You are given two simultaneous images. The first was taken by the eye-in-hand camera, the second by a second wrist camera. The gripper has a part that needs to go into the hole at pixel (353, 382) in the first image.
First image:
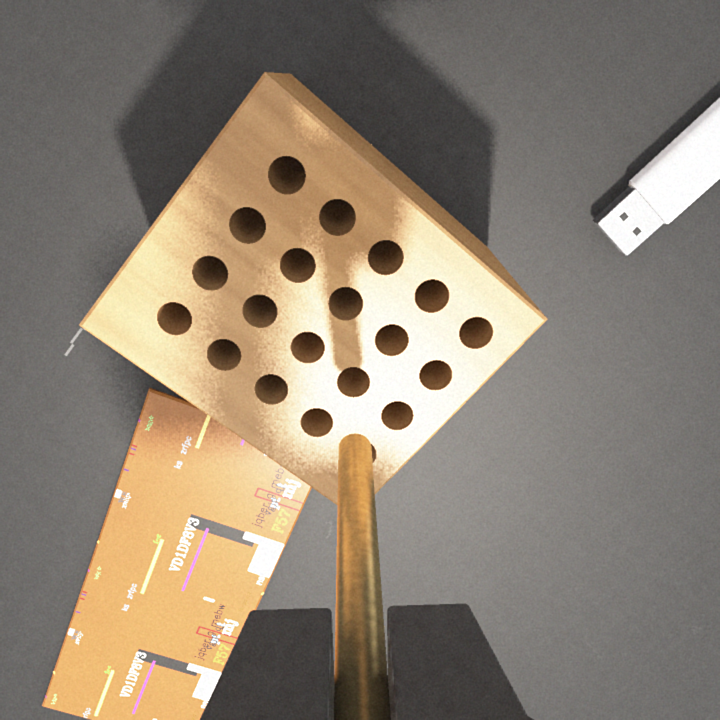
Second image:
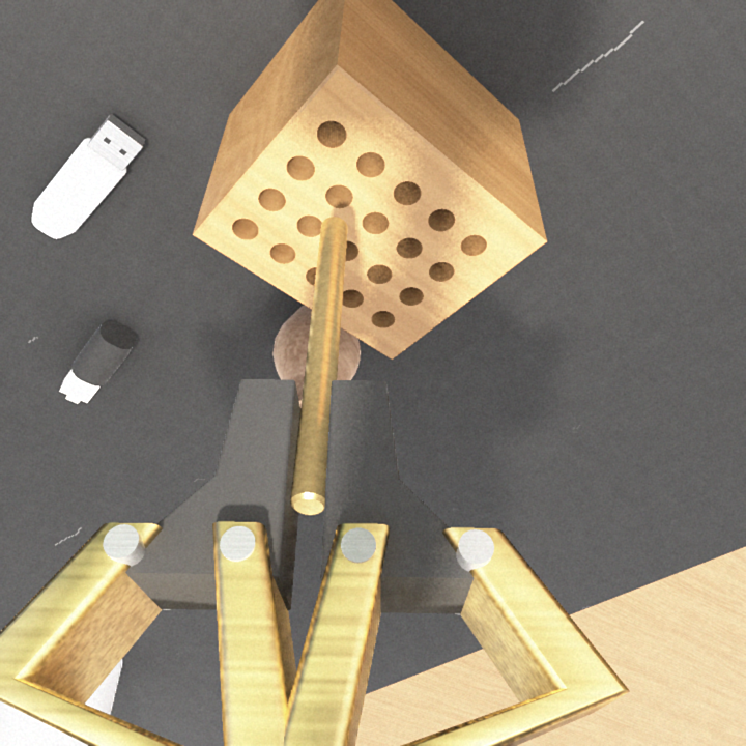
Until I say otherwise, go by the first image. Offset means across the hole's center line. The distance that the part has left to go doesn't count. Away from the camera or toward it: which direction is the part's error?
Away from the camera.
